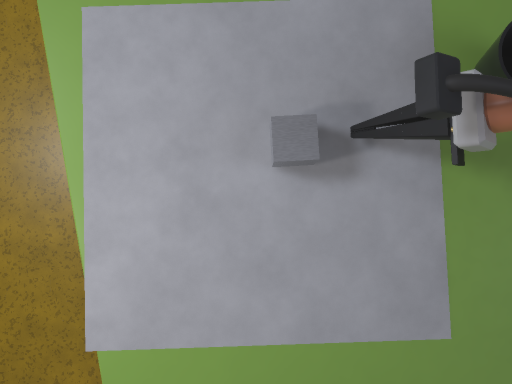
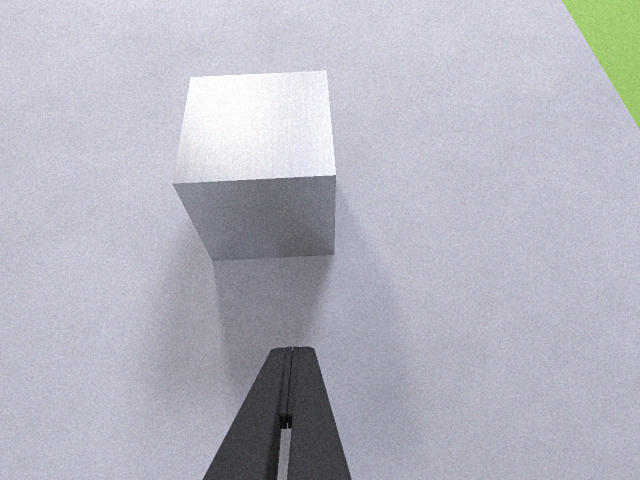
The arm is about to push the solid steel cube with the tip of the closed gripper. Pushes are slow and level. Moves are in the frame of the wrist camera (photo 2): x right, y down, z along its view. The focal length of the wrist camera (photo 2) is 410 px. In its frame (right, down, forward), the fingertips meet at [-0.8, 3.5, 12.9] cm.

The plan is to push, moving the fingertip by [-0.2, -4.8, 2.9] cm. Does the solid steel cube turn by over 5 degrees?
Yes
